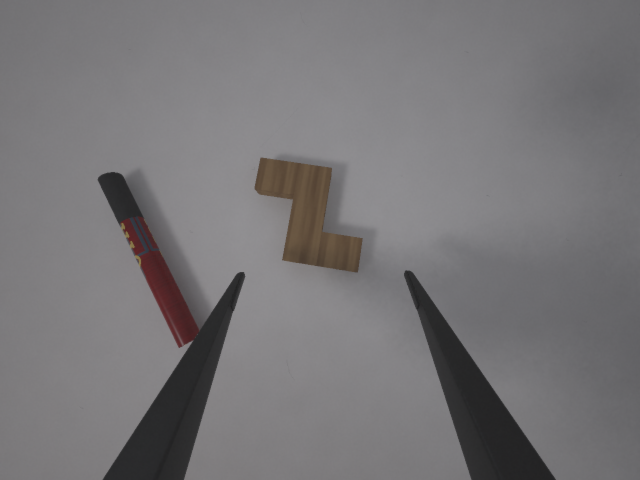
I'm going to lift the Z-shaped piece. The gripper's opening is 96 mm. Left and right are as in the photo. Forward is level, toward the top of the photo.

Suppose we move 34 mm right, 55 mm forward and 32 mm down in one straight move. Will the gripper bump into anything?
Yes

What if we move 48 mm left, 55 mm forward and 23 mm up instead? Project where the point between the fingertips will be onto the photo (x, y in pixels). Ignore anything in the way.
(235, 171)

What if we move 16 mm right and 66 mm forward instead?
(349, 168)
